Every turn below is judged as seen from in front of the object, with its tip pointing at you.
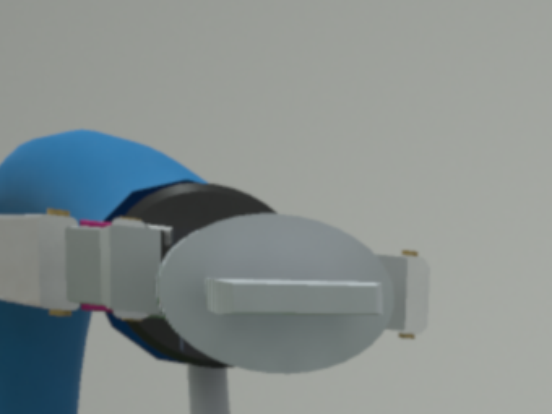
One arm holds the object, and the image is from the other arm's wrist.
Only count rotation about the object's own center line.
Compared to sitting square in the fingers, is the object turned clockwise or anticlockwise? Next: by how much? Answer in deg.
anticlockwise, 4°

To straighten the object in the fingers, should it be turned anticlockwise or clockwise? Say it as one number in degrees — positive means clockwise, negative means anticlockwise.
4

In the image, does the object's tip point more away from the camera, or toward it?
toward
